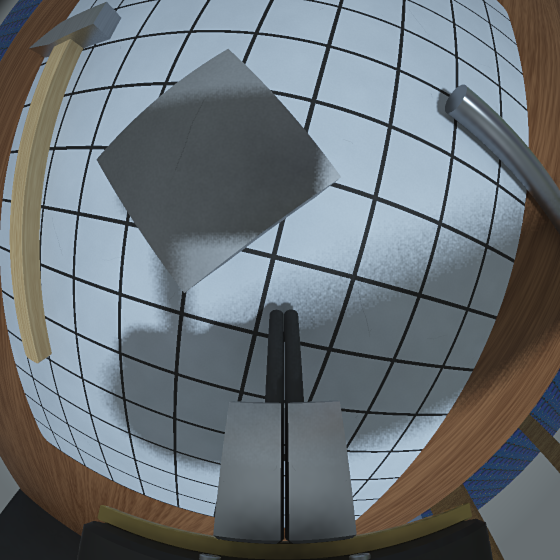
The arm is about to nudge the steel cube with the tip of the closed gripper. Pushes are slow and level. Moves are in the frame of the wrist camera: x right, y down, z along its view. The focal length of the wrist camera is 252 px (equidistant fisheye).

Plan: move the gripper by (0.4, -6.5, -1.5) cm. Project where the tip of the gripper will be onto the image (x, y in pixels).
(292, 178)

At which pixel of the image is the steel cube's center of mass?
(222, 175)

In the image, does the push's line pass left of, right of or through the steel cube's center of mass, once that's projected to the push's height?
Right of it

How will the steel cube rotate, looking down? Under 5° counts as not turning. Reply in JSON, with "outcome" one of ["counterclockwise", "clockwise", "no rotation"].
{"outcome": "counterclockwise"}
